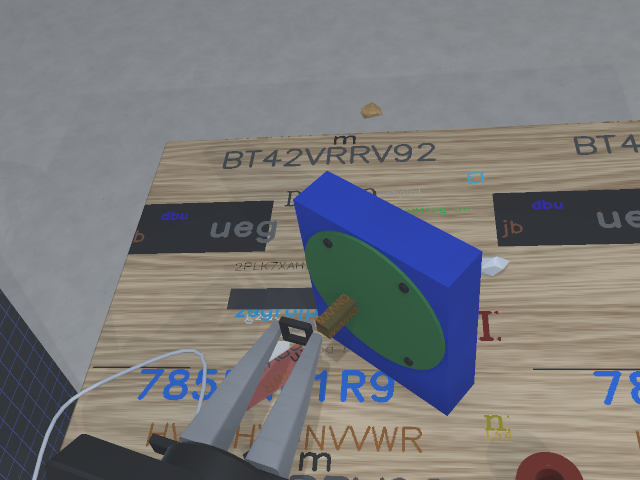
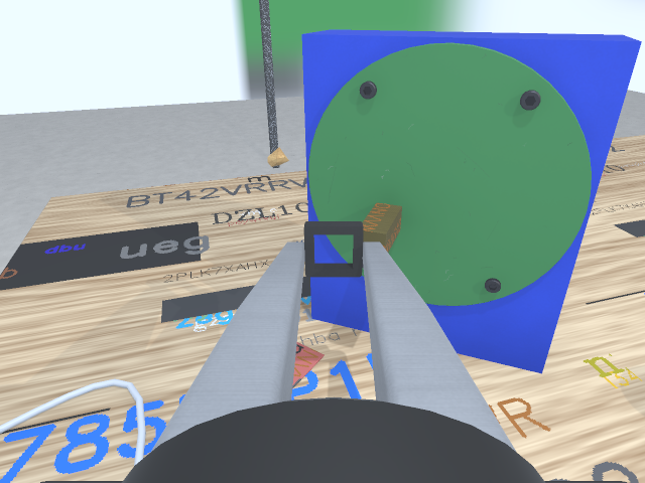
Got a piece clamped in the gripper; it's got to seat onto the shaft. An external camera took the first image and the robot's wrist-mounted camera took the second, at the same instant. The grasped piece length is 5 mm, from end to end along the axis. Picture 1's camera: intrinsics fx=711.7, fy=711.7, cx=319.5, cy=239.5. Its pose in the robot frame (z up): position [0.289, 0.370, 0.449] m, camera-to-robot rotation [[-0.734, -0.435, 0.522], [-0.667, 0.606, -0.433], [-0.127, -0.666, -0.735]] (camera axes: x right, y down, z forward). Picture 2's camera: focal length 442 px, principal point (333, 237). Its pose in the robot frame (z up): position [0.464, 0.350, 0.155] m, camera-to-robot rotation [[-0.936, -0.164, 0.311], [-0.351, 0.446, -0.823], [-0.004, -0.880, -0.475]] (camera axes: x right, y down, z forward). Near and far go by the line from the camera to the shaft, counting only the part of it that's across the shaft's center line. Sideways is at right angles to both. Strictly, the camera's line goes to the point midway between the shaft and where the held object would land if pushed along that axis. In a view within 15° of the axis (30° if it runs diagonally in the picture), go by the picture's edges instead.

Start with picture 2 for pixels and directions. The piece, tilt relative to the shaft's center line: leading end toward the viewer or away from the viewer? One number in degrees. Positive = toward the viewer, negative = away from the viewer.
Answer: -11
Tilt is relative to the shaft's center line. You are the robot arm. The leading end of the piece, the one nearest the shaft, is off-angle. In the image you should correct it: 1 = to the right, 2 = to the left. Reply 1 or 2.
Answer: 1
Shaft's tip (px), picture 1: (322, 329)
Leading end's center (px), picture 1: (298, 329)
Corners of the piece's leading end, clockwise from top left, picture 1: (281, 315), (311, 323), (315, 342), (286, 334)
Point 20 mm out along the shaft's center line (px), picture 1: (301, 350)
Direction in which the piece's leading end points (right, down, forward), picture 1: [0.37, -0.71, 0.60]
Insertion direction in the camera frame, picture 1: [0.67, -0.61, 0.43]
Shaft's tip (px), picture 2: (370, 244)
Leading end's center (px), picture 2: (333, 246)
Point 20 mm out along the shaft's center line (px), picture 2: (355, 270)
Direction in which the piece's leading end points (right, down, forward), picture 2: [0.00, -0.46, 0.89]
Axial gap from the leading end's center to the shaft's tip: 10 mm
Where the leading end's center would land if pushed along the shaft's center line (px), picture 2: (342, 234)
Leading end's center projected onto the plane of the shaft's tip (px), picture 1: (309, 318)
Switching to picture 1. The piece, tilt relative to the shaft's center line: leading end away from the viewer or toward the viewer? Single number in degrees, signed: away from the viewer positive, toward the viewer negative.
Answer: 12
